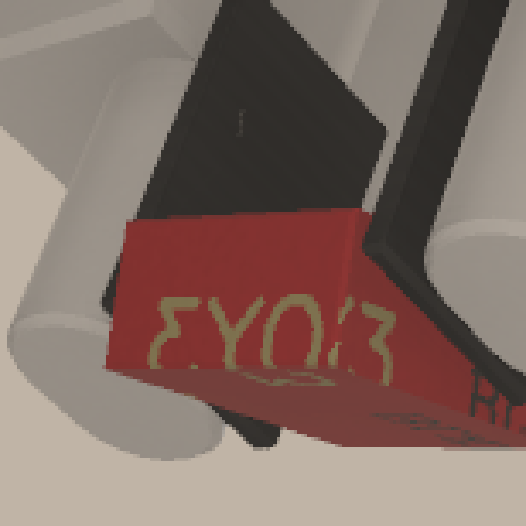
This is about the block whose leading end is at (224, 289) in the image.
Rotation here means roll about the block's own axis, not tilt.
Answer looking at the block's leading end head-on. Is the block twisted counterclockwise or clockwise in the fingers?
clockwise
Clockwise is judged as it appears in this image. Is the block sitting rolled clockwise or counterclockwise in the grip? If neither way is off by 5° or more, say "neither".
clockwise
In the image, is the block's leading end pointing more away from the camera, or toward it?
toward
